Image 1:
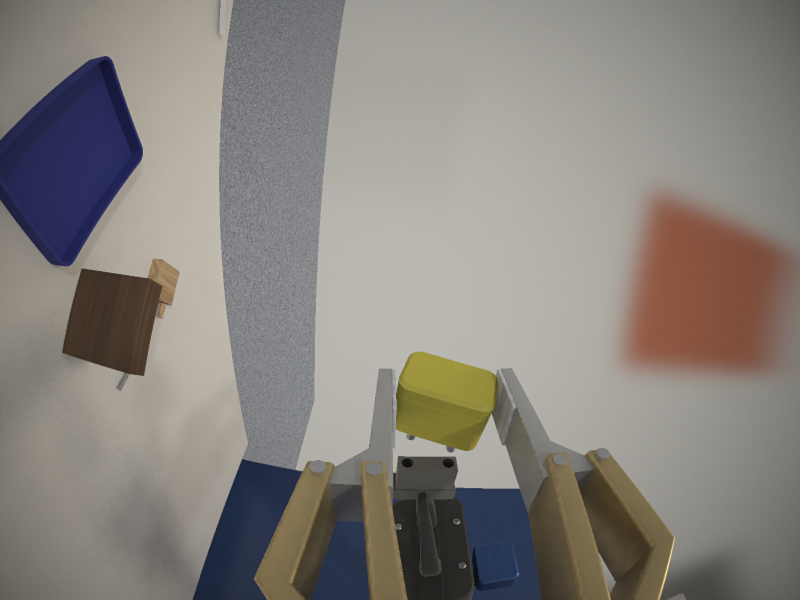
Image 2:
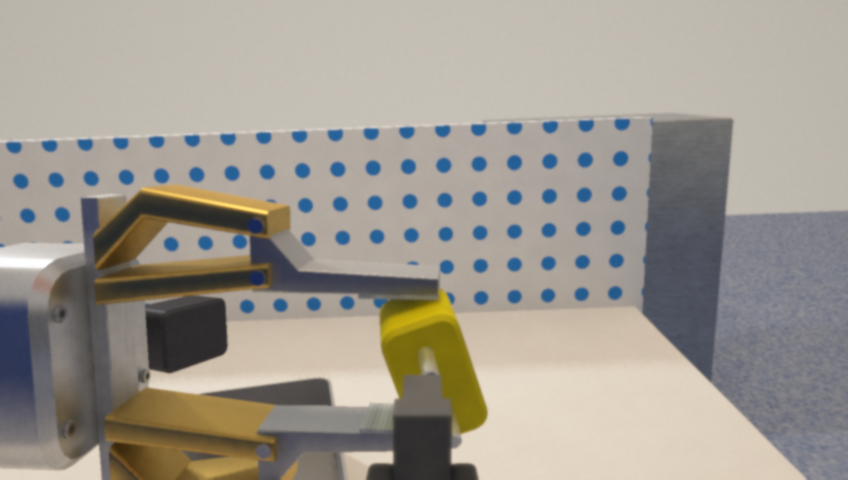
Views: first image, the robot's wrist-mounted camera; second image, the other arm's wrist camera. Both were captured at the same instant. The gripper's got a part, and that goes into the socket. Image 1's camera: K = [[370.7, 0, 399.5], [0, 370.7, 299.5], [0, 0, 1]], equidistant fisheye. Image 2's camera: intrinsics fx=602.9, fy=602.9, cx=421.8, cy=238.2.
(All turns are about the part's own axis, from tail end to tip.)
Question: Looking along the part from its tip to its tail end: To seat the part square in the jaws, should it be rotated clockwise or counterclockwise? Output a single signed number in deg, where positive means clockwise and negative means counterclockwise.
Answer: 18.7

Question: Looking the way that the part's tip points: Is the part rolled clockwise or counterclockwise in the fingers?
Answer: Clockwise

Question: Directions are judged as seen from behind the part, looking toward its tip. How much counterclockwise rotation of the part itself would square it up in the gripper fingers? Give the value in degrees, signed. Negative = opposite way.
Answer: 18.7

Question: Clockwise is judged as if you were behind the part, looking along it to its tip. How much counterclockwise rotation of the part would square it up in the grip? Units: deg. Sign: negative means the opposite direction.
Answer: 18.7
